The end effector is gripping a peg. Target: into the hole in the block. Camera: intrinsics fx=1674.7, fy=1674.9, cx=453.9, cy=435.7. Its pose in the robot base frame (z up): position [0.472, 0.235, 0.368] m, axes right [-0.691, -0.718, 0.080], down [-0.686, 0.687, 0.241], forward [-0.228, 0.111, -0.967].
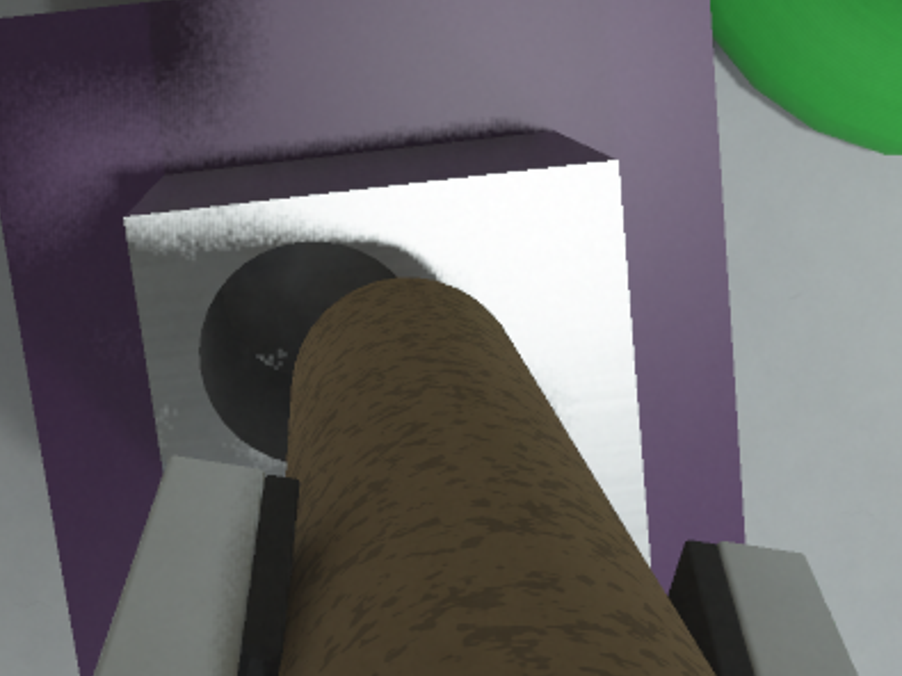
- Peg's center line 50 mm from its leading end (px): (444, 540)

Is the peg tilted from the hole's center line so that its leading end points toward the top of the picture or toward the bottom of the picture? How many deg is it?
0°
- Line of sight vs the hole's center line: 11°
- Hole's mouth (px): (314, 355)

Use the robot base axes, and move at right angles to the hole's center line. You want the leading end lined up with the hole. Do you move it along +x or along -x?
+x
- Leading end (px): (407, 392)
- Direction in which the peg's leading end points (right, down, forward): [-0.08, -0.24, 0.97]

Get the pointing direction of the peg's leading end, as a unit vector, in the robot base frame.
[0.00, 0.00, -1.00]

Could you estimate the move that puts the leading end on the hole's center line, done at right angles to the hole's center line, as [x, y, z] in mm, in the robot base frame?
[5.2, 8.1, 0.0]
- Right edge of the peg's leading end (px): (522, 390)

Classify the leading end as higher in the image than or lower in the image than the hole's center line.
Higher

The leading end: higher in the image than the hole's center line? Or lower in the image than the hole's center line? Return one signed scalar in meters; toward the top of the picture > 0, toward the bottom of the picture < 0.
0.002

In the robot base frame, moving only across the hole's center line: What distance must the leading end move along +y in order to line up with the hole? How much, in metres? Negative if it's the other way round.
0.008
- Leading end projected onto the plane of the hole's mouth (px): (394, 338)
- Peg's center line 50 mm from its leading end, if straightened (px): (444, 540)
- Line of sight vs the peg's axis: 13°

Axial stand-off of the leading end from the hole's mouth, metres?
Can't tell exactly when looking along the axis: roughly 0.021 to 0.041 m. A look from the side would help.
